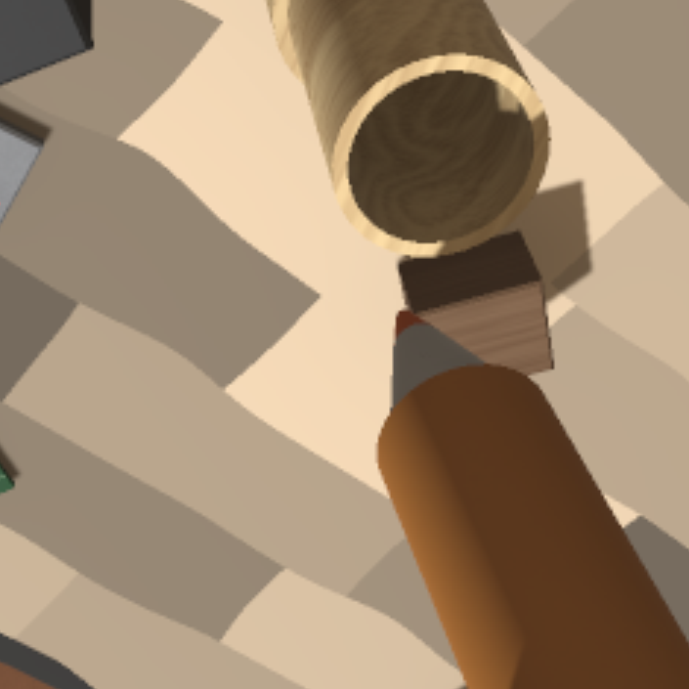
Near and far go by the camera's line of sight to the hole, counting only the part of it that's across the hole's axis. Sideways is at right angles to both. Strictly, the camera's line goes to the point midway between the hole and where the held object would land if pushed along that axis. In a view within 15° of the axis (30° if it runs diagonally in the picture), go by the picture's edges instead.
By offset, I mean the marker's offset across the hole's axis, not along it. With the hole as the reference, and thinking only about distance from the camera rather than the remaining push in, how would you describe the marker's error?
Further from the camera than the target

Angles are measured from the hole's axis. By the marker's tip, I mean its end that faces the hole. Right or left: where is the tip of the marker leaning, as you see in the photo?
left

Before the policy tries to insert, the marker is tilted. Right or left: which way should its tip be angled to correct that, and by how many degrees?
Right, 5 degrees

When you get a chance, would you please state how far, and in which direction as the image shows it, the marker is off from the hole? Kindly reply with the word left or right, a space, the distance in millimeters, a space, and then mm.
left 9.7 mm
